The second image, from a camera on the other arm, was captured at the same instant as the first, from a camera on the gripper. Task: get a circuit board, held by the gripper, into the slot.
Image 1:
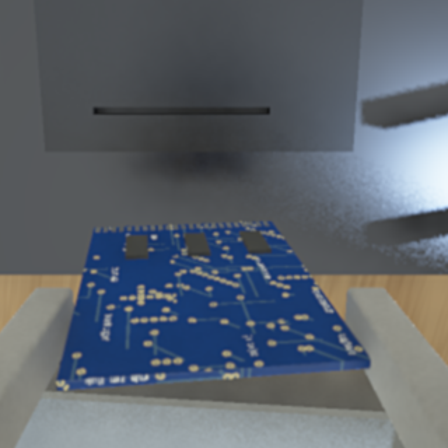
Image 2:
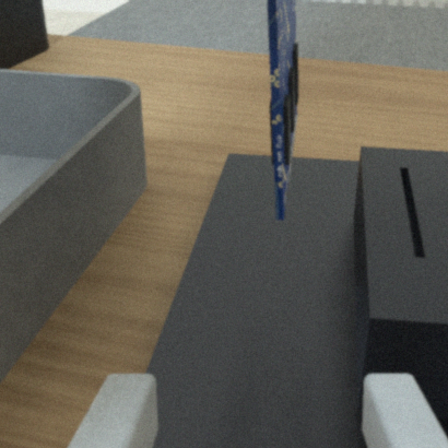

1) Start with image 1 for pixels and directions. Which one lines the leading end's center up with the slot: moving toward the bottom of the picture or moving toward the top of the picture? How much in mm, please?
up, 29.8 mm
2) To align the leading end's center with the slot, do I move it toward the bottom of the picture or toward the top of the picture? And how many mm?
up, 29.8 mm
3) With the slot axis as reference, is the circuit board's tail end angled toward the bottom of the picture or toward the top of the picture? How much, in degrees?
down, 3 degrees
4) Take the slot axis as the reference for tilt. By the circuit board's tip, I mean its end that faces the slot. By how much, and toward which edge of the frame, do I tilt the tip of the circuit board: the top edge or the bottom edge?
3° toward the bottom edge
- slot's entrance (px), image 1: (181, 110)
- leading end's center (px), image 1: (184, 226)
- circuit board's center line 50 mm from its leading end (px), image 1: (206, 319)
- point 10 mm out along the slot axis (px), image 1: (179, 113)
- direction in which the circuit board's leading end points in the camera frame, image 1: [-0.12, -0.30, 0.95]
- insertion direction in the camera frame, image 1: [0.00, -0.25, 0.97]
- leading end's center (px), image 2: (288, 163)
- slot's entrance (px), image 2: (411, 207)
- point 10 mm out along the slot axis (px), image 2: (416, 168)
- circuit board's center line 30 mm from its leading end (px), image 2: (284, 35)
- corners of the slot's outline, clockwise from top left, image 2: (399, 167), (407, 167), (425, 258), (415, 257)
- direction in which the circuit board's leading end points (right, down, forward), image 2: [0.05, 0.78, 0.63]
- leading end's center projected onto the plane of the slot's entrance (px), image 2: (286, 200)
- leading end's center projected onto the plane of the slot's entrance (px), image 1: (186, 217)
